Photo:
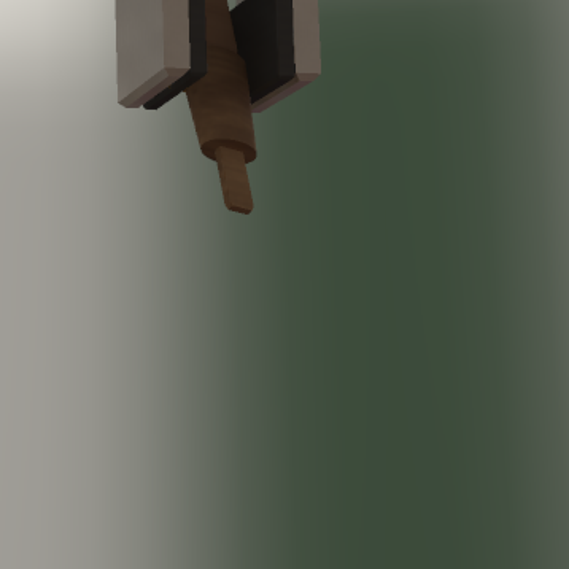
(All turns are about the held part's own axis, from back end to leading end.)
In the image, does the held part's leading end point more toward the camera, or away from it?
toward
